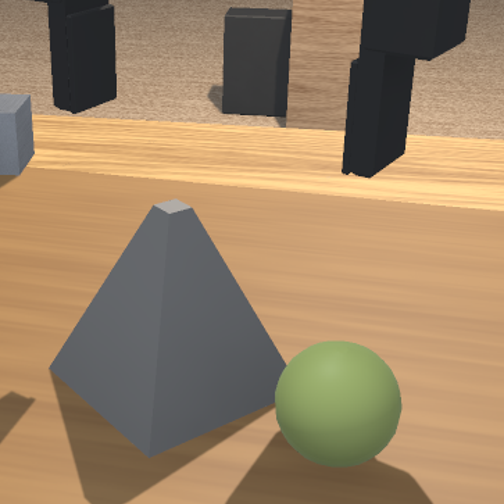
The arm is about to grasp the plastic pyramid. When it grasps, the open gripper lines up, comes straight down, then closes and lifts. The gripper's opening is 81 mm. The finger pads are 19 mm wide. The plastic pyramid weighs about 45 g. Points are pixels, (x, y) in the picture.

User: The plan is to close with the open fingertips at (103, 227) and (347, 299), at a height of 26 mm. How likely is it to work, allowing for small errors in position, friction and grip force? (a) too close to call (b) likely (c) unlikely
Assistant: c
